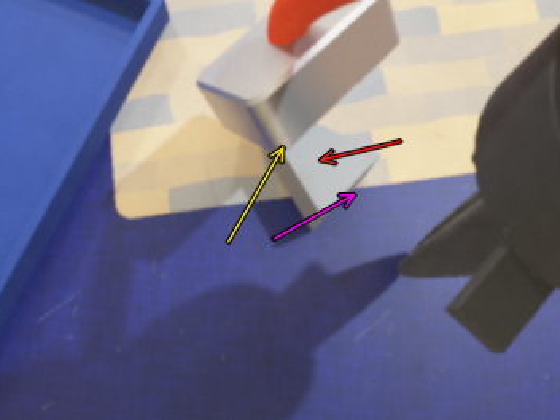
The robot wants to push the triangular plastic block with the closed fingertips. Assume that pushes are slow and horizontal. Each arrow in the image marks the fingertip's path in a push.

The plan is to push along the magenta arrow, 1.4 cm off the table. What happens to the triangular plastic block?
It slides, and turns counterclockwise by about 50° (seen from above).
